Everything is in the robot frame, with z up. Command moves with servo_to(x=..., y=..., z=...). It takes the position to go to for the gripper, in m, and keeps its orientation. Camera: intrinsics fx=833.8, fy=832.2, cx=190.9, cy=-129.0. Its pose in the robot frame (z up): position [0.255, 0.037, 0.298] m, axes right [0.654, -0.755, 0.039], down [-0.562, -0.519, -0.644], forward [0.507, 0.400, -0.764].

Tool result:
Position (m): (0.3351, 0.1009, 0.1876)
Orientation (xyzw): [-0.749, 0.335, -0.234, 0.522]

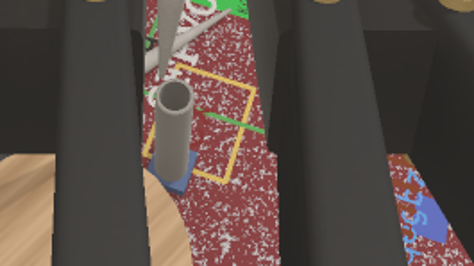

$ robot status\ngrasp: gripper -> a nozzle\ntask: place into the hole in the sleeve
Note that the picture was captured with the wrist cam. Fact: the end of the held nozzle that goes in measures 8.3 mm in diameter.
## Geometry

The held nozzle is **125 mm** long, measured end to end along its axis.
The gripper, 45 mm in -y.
servo_to(x=0.3351, y=0.0559, z=0.1876)

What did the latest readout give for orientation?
[-0.749, 0.335, -0.234, 0.522]

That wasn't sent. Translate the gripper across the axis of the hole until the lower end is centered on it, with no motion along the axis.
servo_to(x=0.3460, y=0.1049, z=0.1876)
